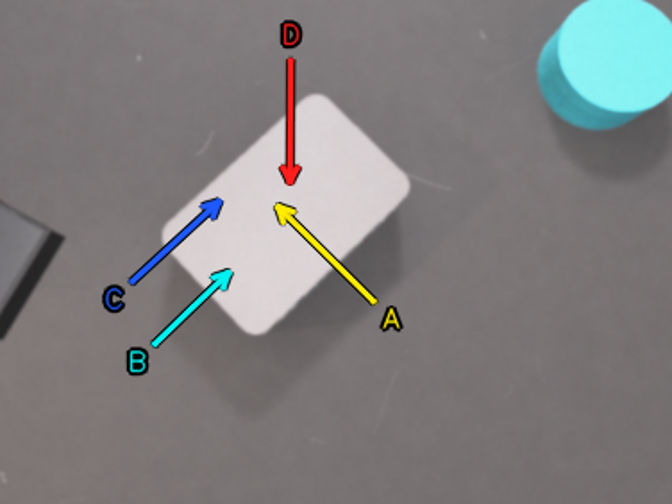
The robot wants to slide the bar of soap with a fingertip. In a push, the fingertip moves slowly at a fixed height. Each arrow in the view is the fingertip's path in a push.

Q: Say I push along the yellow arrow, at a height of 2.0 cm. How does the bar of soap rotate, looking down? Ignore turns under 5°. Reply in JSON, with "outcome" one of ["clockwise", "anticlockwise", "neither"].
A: {"outcome": "neither"}
